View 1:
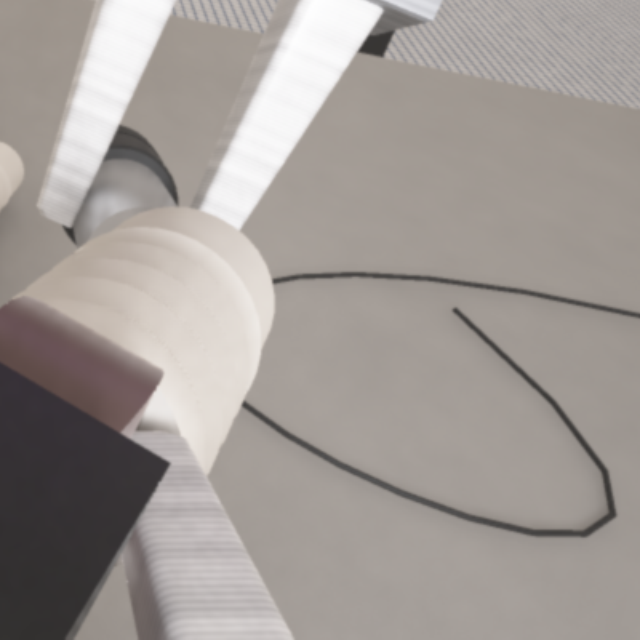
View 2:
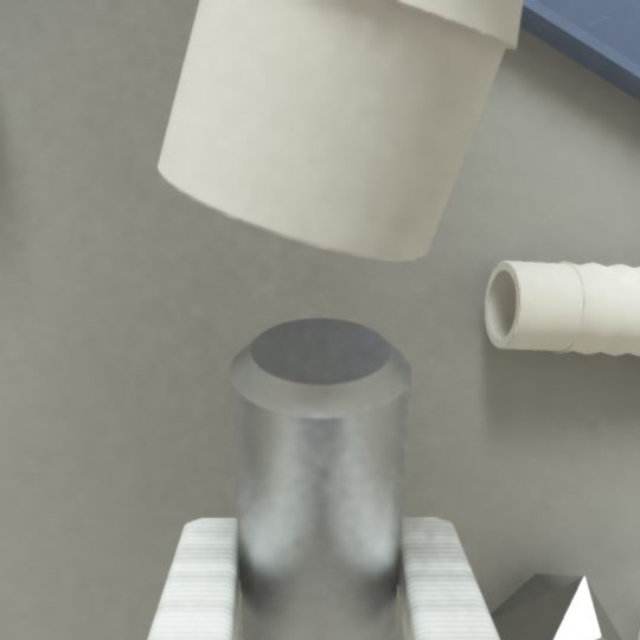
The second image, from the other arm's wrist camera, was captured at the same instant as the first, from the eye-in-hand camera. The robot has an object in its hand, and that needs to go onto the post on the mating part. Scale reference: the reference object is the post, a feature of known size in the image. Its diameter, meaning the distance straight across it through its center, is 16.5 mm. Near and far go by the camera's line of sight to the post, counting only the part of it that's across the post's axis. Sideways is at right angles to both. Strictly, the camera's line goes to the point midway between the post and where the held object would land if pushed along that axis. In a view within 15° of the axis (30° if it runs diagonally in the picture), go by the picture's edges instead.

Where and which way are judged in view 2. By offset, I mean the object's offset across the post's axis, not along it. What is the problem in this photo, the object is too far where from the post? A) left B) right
A
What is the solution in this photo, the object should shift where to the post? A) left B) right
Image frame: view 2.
B
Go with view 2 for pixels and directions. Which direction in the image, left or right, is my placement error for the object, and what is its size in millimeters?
Left, 2 mm
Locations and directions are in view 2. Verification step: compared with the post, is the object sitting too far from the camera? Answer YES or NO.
NO
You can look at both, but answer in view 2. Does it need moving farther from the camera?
Yes.
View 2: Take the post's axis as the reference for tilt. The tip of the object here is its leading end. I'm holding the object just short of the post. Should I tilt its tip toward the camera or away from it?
Away from the camera.
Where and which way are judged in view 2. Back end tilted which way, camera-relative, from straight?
Away from the camera.
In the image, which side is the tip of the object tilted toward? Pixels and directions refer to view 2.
Left
